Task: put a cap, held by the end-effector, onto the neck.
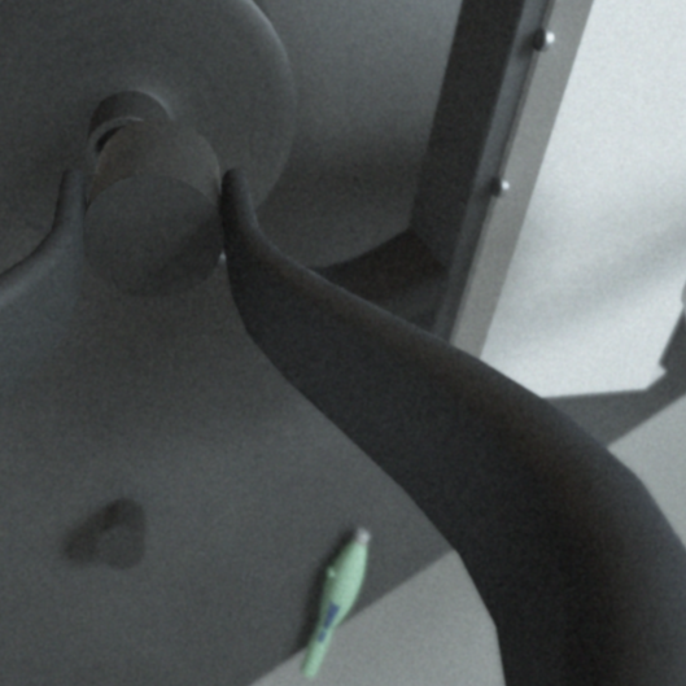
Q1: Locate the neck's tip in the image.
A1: [128, 158]
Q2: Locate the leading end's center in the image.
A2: [158, 175]
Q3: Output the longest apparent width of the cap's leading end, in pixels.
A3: 122
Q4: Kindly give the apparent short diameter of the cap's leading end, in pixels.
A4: 110
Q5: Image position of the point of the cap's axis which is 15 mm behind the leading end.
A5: [154, 218]
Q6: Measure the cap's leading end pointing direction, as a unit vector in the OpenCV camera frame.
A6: [0.02, -0.48, 0.88]
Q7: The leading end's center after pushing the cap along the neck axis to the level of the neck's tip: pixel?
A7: [158, 144]
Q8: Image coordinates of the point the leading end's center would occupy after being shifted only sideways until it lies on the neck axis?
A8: [125, 189]
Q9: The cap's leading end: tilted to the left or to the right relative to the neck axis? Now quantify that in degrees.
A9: 2° right
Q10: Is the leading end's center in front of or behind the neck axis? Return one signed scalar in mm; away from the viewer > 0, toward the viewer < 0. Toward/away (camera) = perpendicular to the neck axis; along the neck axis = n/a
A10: -2.9
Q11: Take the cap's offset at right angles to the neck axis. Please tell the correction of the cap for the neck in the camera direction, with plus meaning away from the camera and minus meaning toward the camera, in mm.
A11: +2.9 mm
